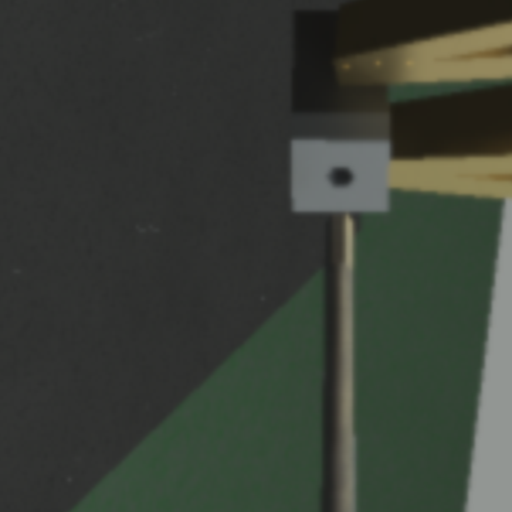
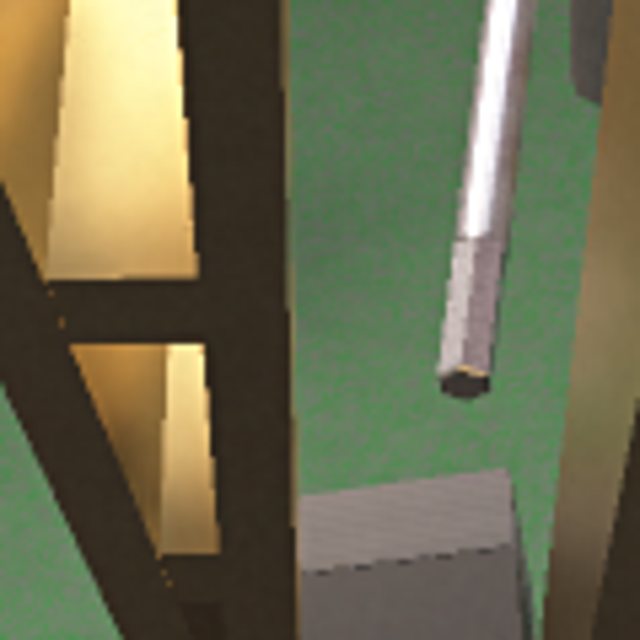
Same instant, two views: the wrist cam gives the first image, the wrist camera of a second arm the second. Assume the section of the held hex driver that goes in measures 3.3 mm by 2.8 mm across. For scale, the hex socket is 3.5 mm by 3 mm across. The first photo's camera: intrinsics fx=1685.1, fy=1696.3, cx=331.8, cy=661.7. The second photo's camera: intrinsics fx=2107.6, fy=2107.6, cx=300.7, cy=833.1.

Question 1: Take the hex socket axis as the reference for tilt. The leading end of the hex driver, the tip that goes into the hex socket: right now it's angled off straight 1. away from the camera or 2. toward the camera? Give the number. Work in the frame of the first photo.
1
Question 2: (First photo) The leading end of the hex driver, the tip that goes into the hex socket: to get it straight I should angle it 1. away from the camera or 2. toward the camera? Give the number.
2
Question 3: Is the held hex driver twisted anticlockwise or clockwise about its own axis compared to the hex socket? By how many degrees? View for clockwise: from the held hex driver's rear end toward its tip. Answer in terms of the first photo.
Can't tell exactly from this view: somewhere between 5° clockwise and 25° anticlockwise. A closer look or another angle would help.
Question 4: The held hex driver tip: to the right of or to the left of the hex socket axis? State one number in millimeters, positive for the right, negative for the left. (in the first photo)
0
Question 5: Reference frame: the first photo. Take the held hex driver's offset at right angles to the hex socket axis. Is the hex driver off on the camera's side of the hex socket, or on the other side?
the camera's side
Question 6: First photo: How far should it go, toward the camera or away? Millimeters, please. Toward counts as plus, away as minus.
-3 mm
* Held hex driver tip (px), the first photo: [339, 222]
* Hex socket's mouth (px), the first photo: [340, 177]
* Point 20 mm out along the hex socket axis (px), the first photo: [340, 298]
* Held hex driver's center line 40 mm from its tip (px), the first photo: [337, 455]
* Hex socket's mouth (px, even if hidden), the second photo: [417, 547]
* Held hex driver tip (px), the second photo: [464, 386]
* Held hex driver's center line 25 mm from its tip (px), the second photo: [503, 68]
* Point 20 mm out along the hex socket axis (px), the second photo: [403, 271]
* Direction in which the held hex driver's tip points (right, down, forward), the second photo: [-0.13, 0.89, -0.44]
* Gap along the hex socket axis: 11 mm
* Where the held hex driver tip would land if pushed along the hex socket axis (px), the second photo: [474, 542]
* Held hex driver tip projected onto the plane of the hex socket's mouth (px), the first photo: [338, 157]
